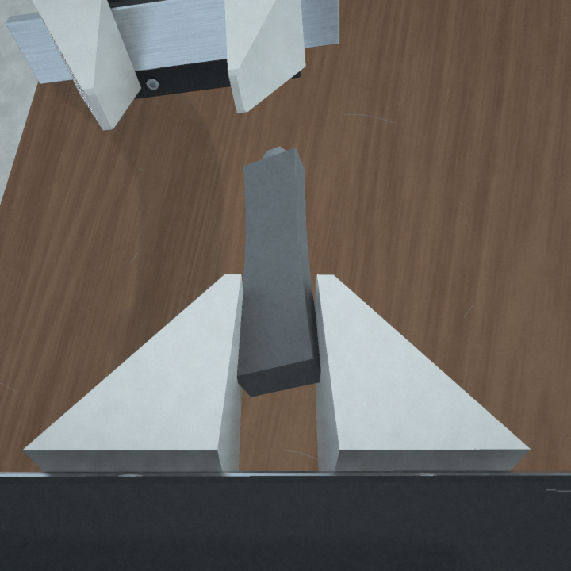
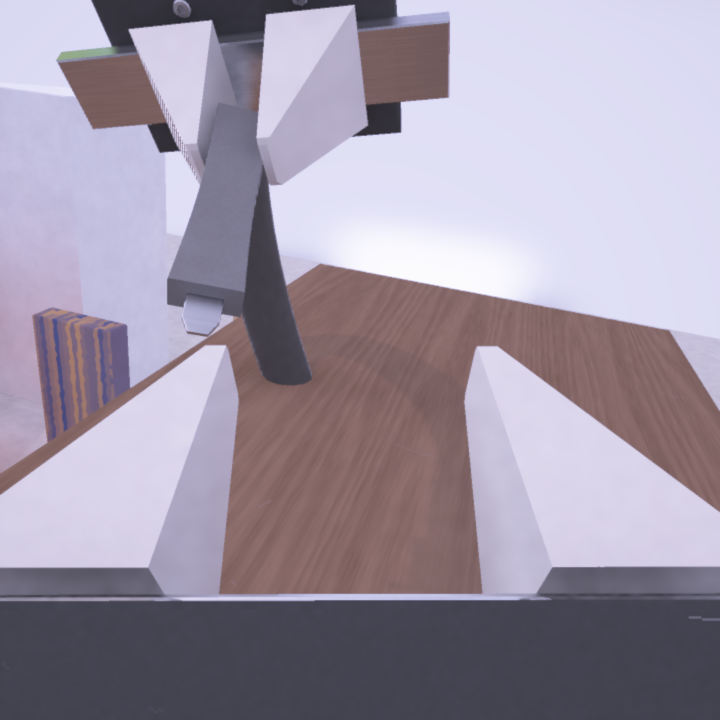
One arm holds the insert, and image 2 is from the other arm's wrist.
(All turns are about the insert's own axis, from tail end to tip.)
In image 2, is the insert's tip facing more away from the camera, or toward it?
Toward

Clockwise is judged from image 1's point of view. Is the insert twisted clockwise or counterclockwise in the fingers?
Counterclockwise
